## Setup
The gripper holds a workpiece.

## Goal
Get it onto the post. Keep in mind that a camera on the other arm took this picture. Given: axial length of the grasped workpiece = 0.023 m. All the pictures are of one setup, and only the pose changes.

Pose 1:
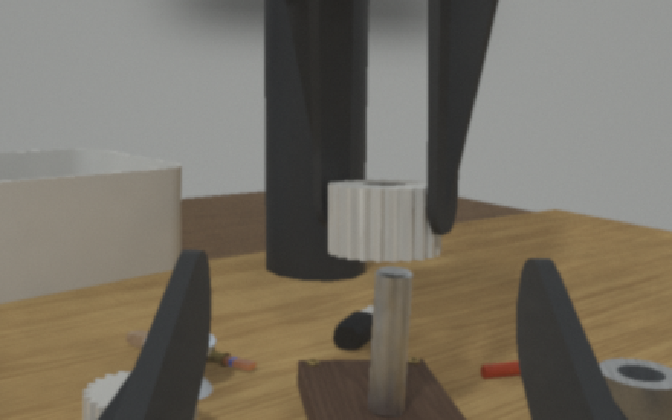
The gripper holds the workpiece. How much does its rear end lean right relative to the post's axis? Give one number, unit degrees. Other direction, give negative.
-3
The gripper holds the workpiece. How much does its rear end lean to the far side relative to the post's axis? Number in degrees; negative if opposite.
3
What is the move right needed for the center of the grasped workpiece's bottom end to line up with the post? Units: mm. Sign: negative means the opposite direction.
3.8
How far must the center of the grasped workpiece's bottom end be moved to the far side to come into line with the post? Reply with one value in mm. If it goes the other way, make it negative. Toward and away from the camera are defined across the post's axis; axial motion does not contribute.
9.7
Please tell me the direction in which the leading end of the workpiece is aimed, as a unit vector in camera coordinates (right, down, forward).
[-0.01, 0.99, 0.11]
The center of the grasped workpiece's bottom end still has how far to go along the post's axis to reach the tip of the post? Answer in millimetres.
8.7 mm

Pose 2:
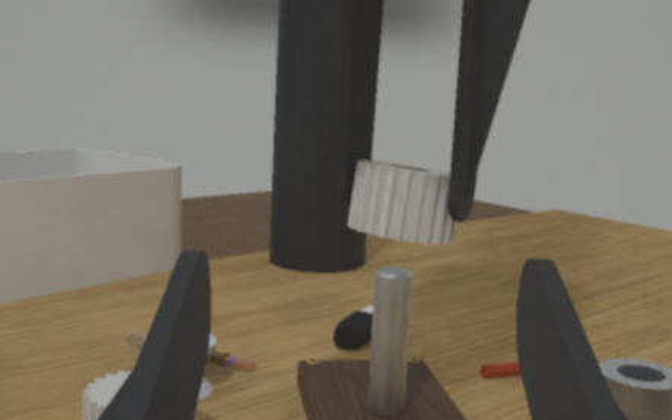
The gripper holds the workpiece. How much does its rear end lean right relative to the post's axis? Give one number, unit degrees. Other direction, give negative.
6
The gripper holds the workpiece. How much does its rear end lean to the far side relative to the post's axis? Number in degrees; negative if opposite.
3
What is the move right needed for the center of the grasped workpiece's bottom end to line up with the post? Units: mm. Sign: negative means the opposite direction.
-1.4
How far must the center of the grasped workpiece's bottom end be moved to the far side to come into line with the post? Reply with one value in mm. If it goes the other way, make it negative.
-4.6
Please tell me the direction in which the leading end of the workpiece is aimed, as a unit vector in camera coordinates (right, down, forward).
[-0.15, 0.98, 0.12]
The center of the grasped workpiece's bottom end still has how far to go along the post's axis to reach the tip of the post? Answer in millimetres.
12.8 mm

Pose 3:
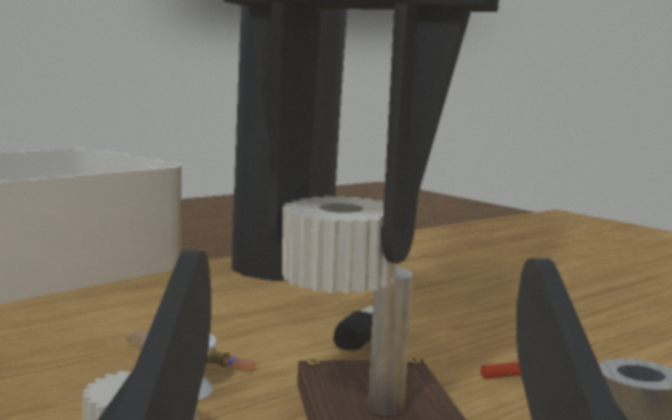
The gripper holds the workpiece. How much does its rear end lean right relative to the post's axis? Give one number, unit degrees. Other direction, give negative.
-1
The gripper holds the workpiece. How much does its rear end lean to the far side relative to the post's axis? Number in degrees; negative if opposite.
-3
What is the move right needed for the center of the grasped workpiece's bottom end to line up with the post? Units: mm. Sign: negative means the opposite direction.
18.9
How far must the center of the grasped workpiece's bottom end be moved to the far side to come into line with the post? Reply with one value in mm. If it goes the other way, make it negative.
14.8
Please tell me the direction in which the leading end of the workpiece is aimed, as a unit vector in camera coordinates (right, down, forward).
[-0.03, 0.98, 0.21]
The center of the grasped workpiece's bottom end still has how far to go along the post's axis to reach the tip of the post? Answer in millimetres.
1.1 mm
